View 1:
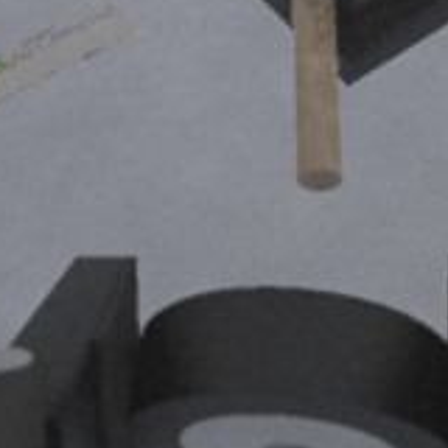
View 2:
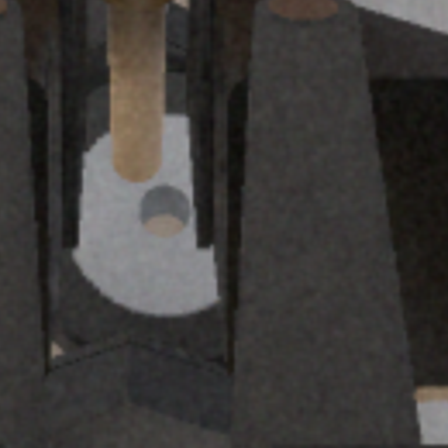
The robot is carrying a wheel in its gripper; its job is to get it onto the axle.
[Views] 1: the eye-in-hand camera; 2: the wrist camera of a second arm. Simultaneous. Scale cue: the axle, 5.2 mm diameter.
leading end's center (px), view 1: (299, 349)
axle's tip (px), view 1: (319, 180)
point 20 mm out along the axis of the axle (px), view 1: (325, 346)
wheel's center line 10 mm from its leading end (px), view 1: (290, 441)
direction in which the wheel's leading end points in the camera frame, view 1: [0.10, -0.83, 0.55]
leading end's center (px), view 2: (165, 211)
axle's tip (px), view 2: (136, 158)
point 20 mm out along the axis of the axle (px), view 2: (136, 238)
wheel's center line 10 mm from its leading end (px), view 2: (164, 237)
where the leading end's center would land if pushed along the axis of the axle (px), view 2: (167, 133)
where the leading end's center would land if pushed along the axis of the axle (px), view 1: (295, 194)
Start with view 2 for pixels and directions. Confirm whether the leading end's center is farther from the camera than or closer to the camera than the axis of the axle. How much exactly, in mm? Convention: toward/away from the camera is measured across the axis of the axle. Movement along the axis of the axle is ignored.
farther, 3 mm
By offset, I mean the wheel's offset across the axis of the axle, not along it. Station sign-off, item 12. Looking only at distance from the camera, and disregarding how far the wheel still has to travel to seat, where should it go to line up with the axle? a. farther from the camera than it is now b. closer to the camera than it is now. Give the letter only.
b
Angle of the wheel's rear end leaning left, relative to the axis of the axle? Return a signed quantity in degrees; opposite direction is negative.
0
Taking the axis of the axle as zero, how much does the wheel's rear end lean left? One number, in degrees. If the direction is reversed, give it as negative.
0
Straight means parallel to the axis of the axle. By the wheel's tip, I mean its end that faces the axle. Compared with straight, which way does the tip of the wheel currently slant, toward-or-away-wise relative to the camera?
Toward the camera
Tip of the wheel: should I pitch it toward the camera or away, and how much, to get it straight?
Away, 7°
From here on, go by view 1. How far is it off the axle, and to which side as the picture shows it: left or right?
3 mm to the left
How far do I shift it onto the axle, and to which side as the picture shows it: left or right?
3 mm to the right
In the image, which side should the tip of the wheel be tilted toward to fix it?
Left
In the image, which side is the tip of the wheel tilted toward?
Right
